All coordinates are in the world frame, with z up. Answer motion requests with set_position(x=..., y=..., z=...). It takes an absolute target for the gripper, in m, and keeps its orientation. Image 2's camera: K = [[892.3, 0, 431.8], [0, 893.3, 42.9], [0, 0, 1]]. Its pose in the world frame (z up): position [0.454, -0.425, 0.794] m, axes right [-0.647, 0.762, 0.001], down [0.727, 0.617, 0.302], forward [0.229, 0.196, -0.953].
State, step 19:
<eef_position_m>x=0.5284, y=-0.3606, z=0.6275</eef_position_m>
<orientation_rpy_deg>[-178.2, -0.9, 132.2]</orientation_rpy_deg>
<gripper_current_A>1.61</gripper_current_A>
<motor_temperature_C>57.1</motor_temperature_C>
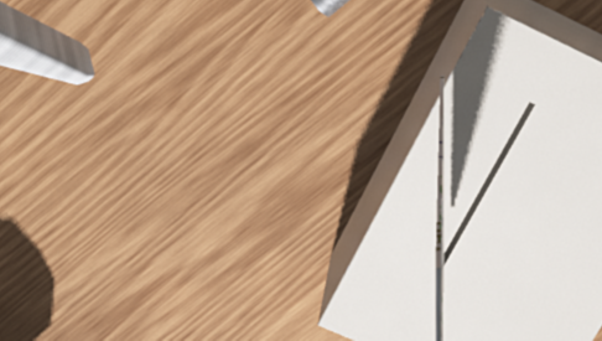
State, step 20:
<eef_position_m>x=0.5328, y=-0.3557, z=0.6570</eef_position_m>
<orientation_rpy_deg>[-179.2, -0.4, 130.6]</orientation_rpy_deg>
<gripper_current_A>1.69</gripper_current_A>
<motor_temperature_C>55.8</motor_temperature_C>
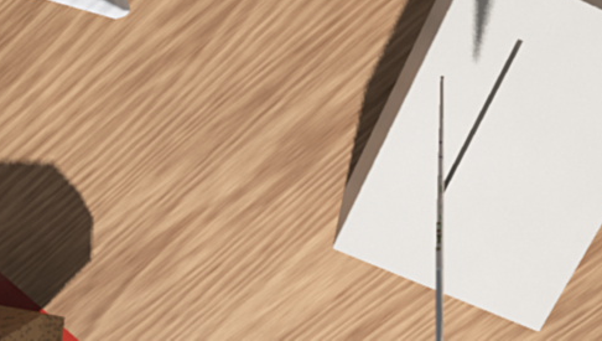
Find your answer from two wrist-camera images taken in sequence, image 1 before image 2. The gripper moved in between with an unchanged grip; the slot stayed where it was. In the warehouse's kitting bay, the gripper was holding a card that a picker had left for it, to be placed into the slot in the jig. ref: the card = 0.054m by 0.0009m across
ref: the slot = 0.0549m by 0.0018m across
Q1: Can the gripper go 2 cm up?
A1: set_position(x=0.5328, y=-0.3557, z=0.6770)
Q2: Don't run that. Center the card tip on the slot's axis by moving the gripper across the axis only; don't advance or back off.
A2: set_position(x=0.5263, y=-0.3455, z=0.6570)
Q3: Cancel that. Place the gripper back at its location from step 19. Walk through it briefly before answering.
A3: Now at x=0.5328, y=-0.3557, z=0.6570
Move by x=-0.0044, y=-0.0049, z=-0.0295
x: 0.5328 - 0.0044 = 0.5284
y: -0.3557 - 0.0049 = -0.3606
z: 0.6570 - 0.0295 = 0.6275
Answer: set_position(x=0.5284, y=-0.3606, z=0.6275)
